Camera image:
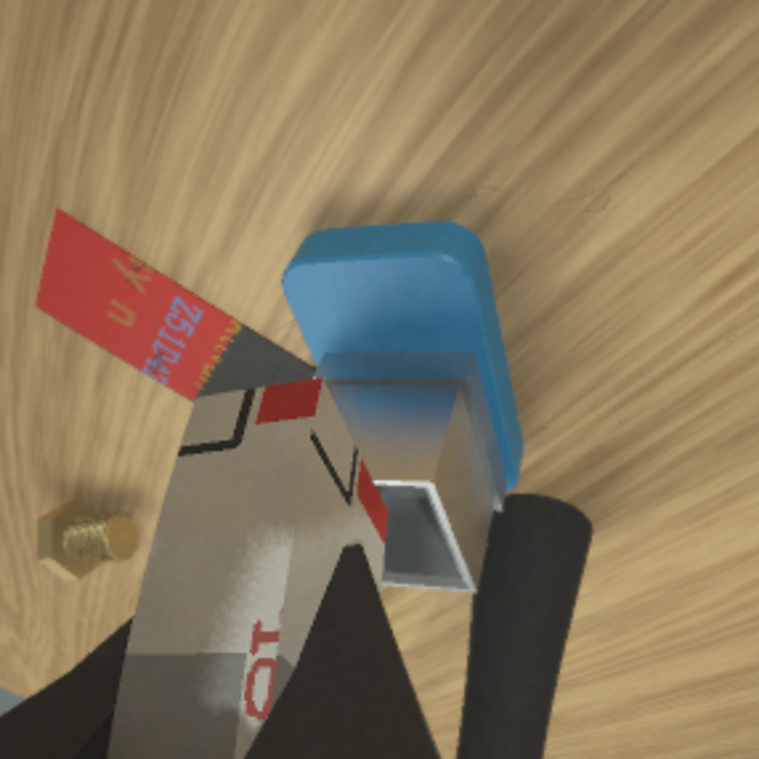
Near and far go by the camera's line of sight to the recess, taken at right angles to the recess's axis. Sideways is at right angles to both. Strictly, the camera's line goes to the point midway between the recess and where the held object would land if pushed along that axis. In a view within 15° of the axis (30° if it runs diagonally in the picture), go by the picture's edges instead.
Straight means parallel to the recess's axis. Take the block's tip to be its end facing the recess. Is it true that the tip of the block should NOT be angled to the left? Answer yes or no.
yes

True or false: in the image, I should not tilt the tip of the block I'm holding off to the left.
True

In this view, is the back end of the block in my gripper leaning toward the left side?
No

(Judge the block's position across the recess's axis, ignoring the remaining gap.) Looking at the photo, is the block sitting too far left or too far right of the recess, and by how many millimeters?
Too far left, 22.4 mm

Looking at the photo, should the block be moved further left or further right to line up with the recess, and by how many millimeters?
Further right, 22.4 mm

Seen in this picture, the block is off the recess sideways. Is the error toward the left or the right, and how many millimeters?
Toward the left, 22.4 mm

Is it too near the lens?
Yes

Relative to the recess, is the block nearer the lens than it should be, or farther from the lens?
Nearer

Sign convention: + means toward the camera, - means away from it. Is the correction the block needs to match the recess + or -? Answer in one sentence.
The correction is -.

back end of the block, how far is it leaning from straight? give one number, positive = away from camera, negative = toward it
-5°
